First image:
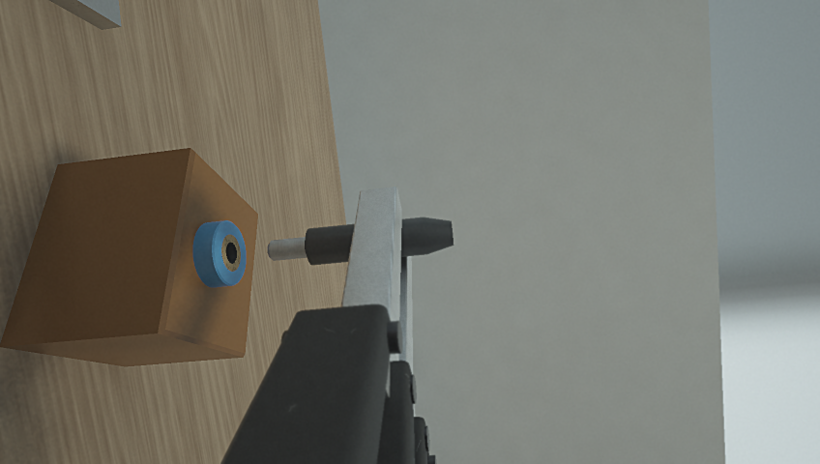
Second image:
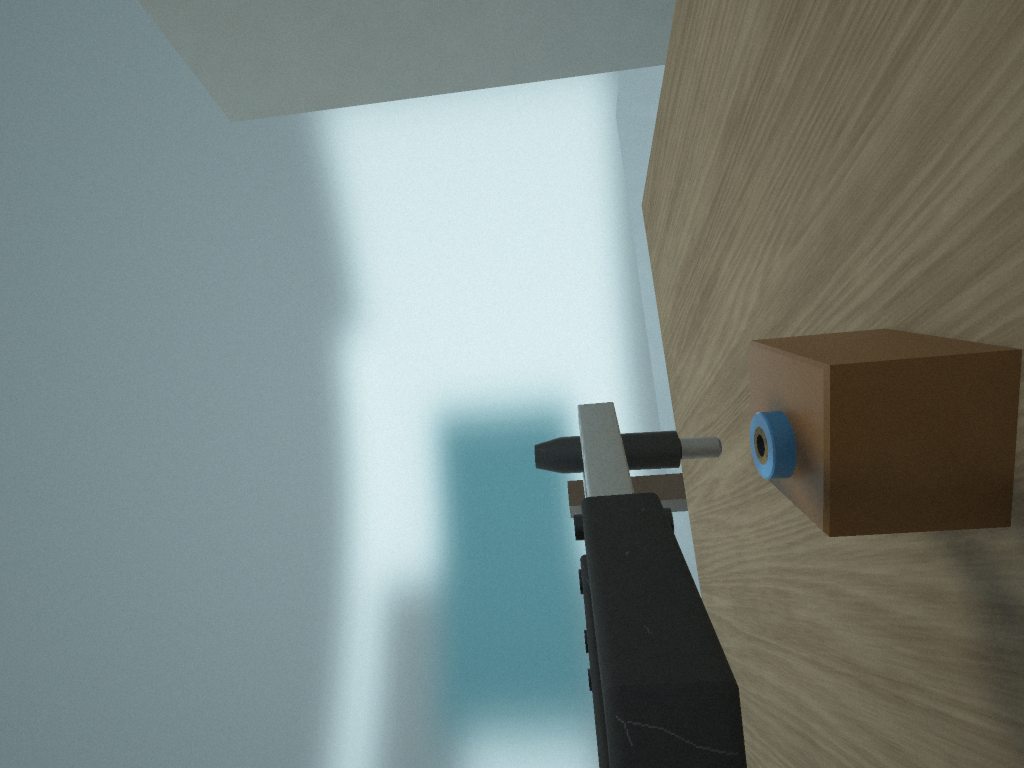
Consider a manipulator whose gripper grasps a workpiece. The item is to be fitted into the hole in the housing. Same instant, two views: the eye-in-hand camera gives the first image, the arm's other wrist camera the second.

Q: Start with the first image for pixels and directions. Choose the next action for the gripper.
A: It's lined up and straight, so slide it straight in.
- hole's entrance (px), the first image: [231, 252]
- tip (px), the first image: [270, 250]
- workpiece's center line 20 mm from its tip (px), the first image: [344, 243]
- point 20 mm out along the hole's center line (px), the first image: [304, 245]
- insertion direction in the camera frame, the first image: [-0.99, 0.10, 0.09]
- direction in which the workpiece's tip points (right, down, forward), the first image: [-0.99, 0.10, 0.07]
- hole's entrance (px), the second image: [760, 445]
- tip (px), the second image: [719, 446]
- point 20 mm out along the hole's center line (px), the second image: [682, 451]
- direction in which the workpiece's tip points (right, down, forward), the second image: [0.99, -0.06, -0.09]
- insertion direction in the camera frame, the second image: [0.99, -0.08, -0.09]
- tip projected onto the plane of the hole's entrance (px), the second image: [761, 443]
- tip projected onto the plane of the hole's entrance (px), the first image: [232, 254]
